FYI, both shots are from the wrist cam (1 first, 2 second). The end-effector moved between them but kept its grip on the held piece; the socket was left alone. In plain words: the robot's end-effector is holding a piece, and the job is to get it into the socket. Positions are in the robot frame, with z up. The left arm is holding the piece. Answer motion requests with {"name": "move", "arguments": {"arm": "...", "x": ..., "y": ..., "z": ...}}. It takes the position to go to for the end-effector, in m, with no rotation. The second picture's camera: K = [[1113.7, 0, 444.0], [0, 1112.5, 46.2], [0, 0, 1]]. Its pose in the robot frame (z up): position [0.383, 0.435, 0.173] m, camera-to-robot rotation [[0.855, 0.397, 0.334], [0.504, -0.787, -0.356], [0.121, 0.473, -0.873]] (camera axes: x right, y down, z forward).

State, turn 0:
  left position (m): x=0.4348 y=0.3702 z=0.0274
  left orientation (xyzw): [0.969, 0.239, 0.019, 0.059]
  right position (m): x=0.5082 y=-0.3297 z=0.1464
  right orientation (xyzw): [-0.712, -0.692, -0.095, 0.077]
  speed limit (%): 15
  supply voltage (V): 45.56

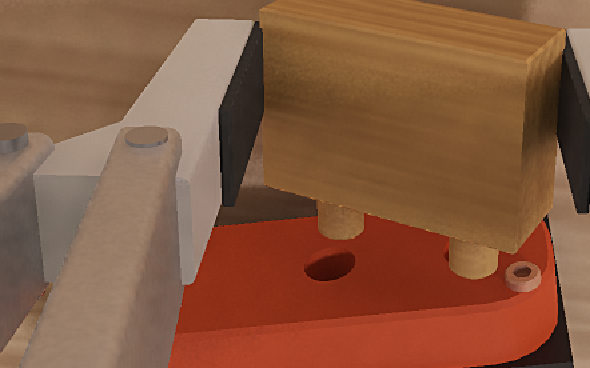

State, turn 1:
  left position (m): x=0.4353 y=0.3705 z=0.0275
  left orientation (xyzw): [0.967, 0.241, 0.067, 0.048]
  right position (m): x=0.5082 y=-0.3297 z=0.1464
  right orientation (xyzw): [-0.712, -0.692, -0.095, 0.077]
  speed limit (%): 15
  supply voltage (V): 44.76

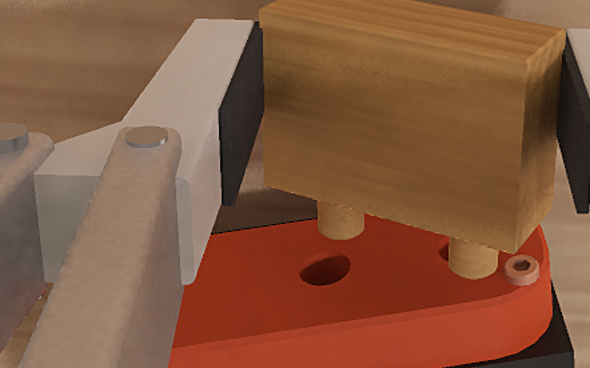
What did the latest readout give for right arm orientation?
[-0.712, -0.692, -0.095, 0.077]
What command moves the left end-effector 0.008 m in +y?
{"name": "move", "arguments": {"arm": "left", "x": 0.4353, "y": 0.3785, "z": 0.0275}}
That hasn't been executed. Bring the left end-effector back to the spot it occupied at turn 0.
{"name": "move", "arguments": {"arm": "left", "x": 0.4348, "y": 0.3702, "z": 0.0274}}
